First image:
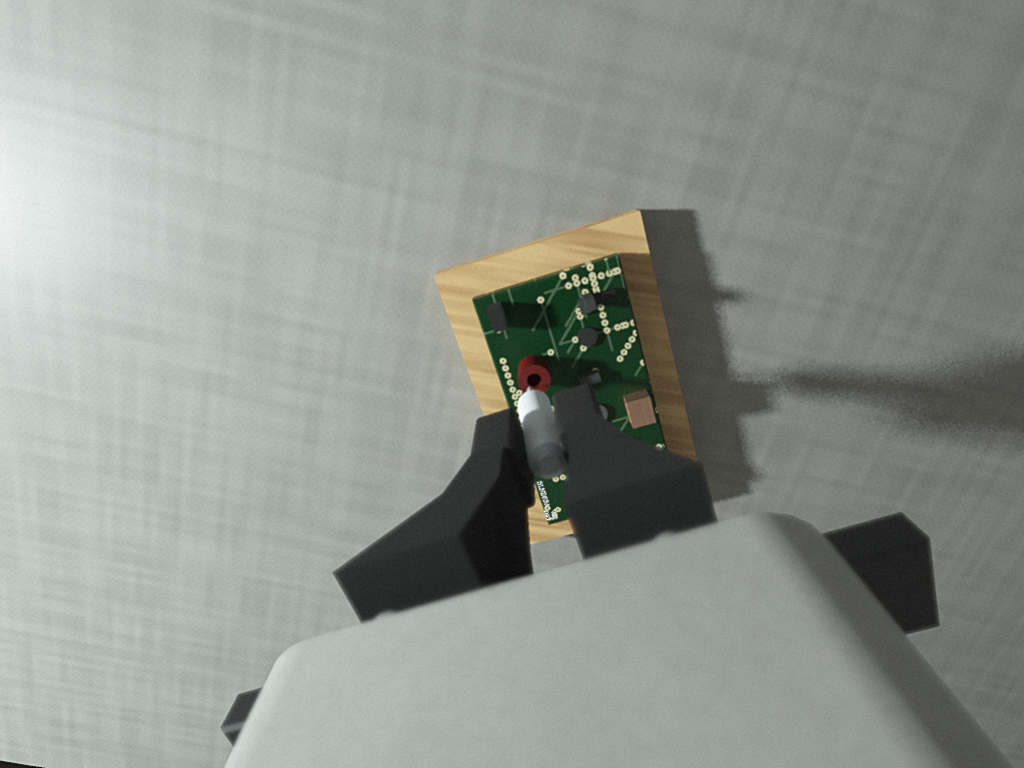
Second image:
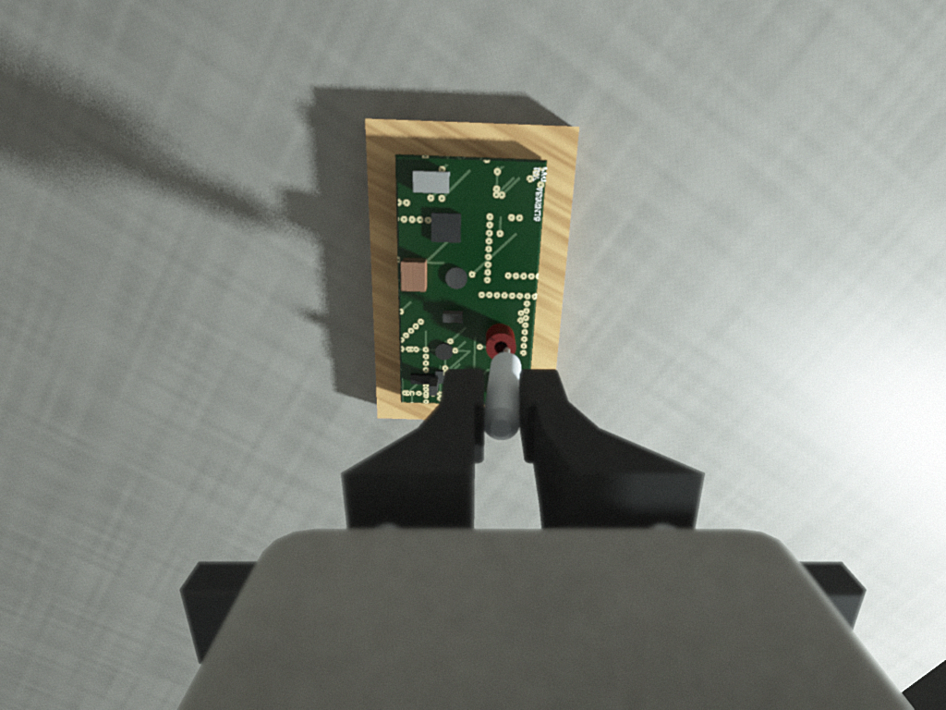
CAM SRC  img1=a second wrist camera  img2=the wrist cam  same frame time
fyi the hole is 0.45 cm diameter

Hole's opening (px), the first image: (534, 380)
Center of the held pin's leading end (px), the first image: (529, 387)
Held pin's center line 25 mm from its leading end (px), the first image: (537, 419)
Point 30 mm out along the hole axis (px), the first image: (536, 421)
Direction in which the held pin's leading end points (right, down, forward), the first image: [-0.07, -0.31, 0.95]
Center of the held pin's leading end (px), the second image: (507, 347)
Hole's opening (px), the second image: (501, 347)
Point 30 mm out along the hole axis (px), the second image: (505, 388)
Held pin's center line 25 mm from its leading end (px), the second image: (504, 380)
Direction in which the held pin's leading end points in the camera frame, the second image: [0.08, -0.37, 0.93]
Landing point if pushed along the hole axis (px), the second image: (506, 345)
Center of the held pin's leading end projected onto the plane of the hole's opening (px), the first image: (529, 384)
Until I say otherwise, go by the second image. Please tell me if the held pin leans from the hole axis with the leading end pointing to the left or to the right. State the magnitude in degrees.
4 degrees right
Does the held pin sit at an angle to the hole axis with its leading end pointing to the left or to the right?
Right
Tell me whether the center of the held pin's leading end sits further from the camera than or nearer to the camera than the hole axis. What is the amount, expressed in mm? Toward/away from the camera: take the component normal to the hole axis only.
0.6 mm nearer
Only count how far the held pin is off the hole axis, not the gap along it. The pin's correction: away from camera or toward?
Away from the camera.
